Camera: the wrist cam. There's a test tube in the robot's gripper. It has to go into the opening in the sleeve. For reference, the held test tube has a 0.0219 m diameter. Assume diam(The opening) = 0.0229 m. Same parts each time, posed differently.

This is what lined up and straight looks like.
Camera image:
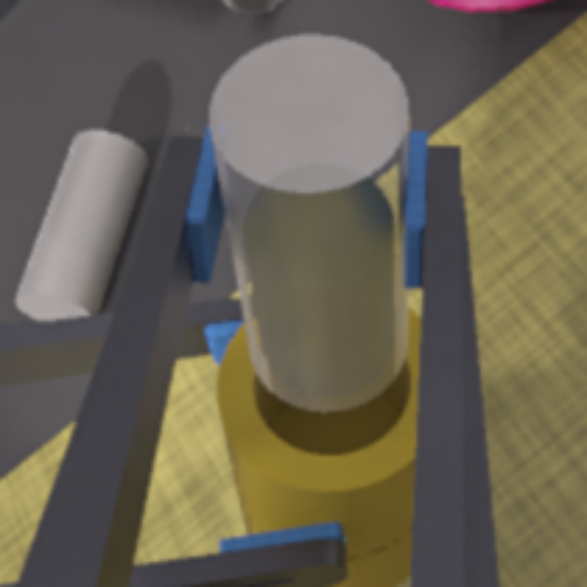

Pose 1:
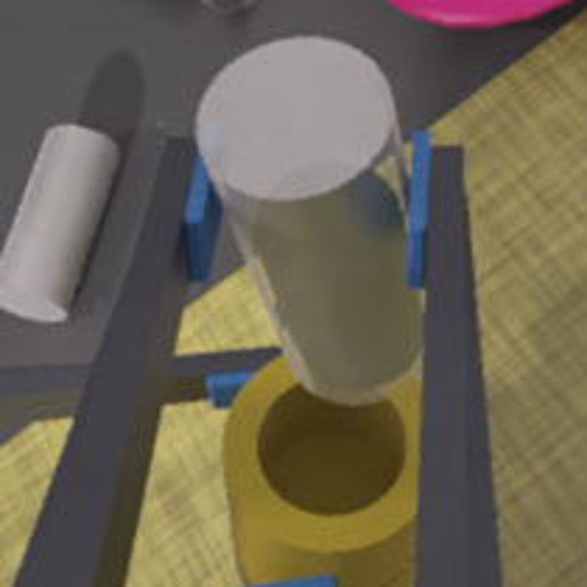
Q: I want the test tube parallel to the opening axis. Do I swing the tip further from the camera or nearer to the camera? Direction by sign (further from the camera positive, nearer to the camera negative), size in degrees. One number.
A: +1
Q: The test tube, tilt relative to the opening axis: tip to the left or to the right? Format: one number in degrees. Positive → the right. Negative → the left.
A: +10
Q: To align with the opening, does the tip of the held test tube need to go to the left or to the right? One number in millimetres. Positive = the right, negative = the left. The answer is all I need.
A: -3

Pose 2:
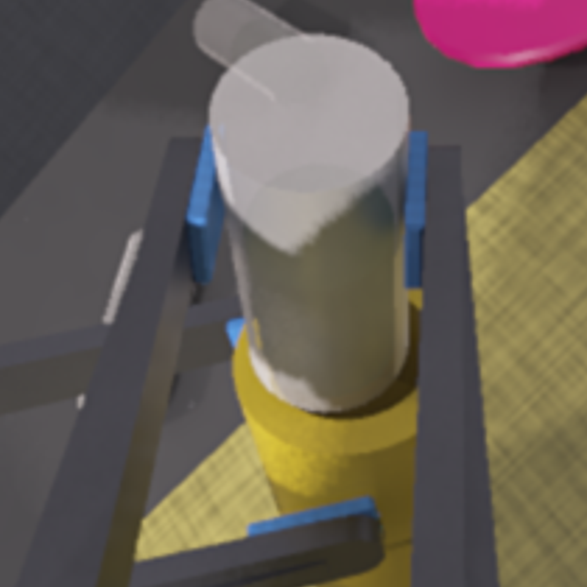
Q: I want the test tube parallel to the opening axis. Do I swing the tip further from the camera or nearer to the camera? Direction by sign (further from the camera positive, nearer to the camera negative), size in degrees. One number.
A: -8
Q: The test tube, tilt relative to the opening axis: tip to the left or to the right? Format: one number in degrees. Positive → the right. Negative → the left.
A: -4
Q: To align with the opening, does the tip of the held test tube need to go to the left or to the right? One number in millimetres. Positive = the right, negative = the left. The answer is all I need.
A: +3

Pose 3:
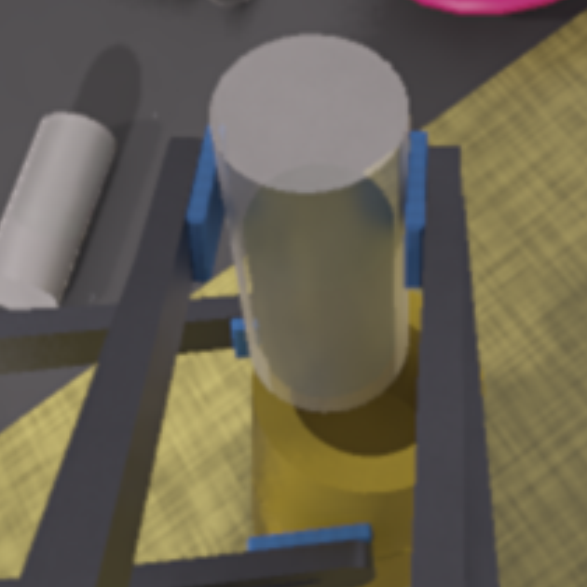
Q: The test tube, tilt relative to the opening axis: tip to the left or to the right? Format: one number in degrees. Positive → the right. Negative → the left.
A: +5
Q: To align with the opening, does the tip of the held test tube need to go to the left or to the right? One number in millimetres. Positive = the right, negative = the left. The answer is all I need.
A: +6

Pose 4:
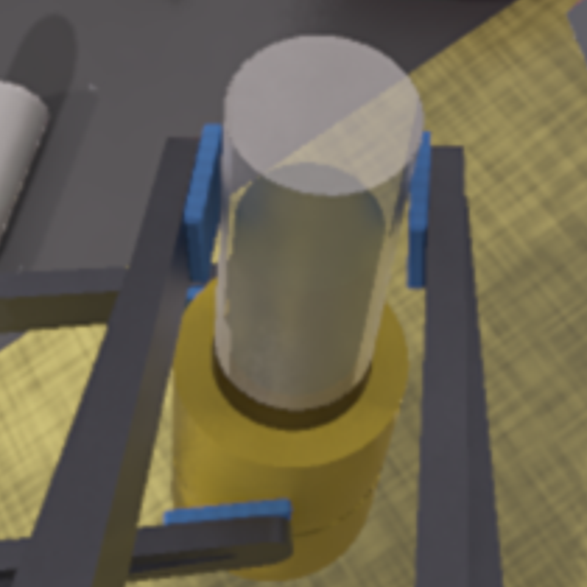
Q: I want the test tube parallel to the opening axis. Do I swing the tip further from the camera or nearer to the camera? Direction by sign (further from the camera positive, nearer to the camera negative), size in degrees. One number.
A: 0
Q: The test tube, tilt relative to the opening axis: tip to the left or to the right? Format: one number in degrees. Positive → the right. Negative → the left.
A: 0

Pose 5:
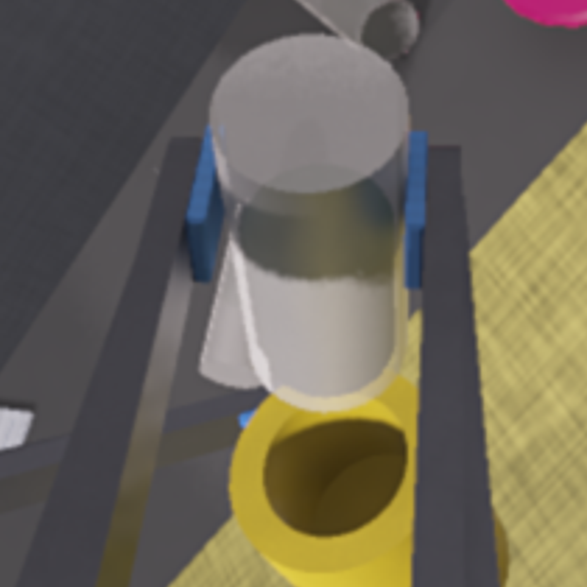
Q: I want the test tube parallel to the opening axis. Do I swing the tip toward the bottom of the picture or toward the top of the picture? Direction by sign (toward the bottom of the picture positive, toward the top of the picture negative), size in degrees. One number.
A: -1
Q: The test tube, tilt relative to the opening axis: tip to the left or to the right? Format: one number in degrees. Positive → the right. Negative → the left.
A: -16
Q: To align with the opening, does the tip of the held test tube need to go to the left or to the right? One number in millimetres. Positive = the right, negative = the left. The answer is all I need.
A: -7

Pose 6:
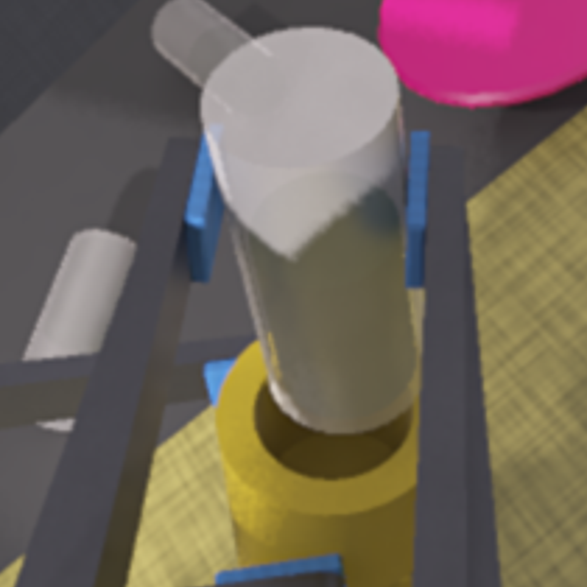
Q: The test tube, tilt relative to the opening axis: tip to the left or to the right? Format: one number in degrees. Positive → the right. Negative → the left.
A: +5
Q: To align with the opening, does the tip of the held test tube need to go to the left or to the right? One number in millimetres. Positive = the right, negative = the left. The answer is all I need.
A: -3

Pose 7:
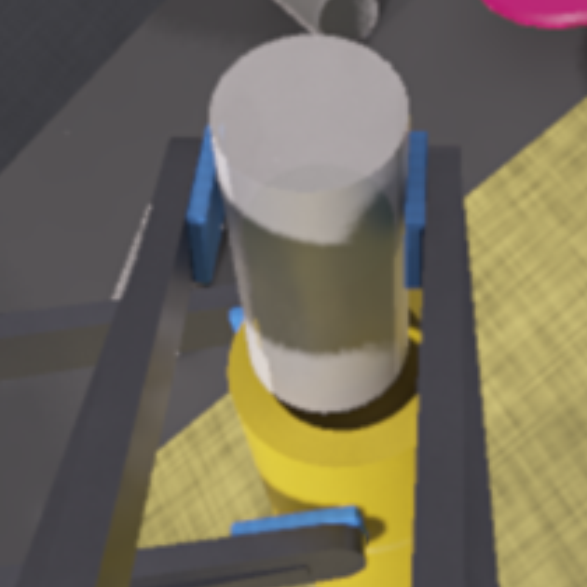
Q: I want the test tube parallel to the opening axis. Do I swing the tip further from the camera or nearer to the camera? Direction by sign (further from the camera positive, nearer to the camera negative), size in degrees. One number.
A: -5
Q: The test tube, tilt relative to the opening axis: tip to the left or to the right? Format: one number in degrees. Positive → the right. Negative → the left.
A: -4
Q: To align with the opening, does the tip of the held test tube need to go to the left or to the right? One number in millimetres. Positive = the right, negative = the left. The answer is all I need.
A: +2
